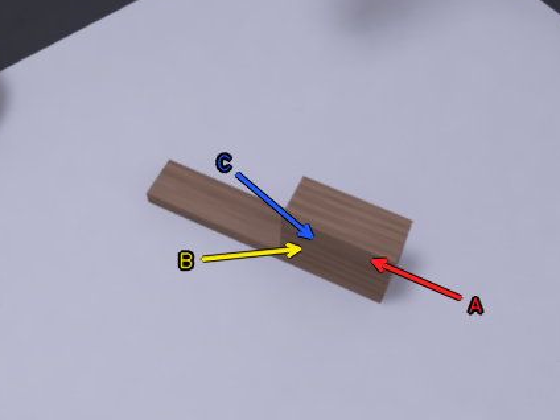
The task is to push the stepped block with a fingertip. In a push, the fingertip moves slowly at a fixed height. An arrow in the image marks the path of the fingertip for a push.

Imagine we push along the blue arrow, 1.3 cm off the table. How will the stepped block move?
It slides along with almost no turn.
